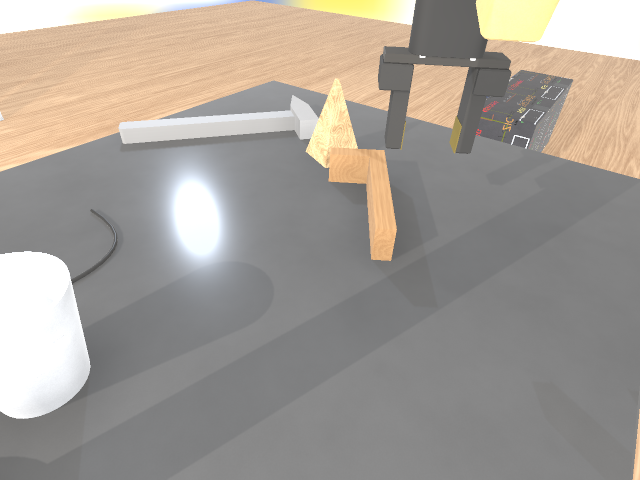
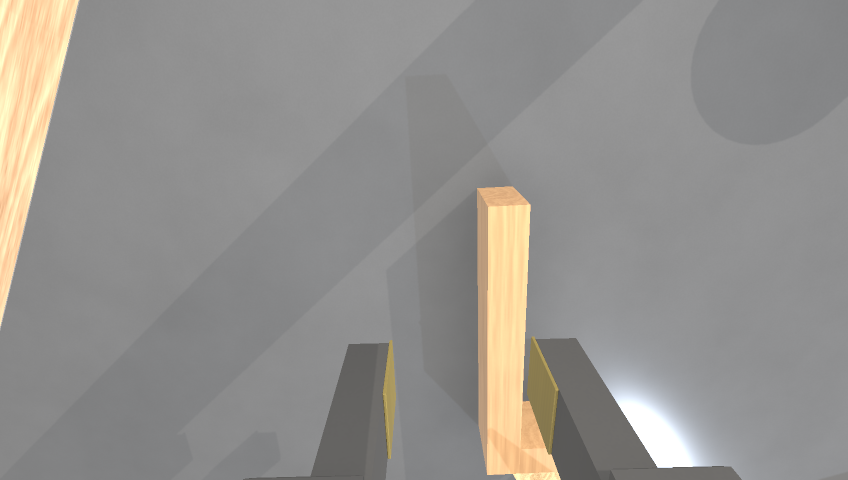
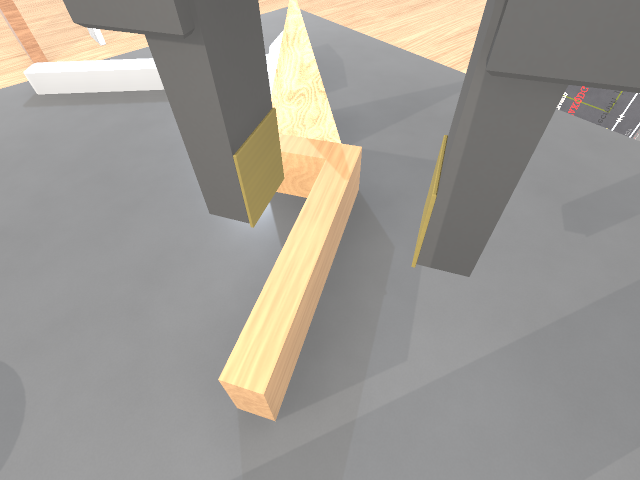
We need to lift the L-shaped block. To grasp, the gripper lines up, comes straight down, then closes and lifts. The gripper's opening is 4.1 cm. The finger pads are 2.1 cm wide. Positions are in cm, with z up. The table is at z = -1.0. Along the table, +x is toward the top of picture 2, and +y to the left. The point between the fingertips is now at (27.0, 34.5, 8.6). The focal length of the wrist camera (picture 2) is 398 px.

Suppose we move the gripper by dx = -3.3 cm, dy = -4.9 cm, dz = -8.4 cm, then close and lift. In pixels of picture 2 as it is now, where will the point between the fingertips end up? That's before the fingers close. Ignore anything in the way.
(537, 316)

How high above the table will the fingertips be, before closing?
1.2 cm

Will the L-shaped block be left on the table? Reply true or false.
true
